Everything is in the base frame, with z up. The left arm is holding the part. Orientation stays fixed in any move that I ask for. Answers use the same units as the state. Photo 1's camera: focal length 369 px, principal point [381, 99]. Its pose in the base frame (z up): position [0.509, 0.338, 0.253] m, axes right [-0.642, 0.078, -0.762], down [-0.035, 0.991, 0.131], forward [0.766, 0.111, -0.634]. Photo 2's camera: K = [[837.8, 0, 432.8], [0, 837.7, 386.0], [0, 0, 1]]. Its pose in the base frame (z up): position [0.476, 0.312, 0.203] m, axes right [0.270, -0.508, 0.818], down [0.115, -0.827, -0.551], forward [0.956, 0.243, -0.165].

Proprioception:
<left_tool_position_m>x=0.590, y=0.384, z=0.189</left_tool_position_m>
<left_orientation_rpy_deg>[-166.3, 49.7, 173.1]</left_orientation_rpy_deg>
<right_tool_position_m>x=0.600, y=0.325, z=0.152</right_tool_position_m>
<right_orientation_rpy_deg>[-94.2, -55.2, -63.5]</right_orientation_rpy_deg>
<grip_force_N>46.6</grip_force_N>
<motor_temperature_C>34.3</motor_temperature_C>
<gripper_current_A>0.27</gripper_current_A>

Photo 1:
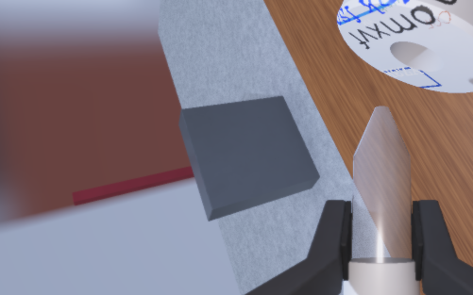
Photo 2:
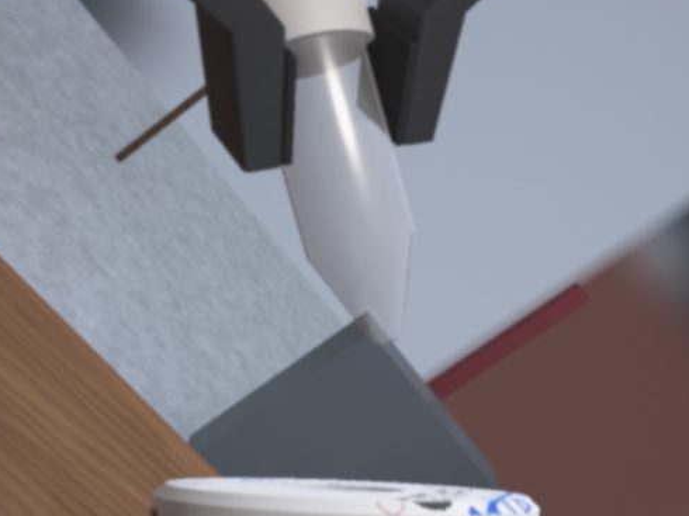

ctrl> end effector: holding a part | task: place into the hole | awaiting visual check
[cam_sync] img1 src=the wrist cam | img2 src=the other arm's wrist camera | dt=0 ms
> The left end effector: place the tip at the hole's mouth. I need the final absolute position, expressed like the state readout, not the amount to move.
x=0.592, y=0.369, z=0.170
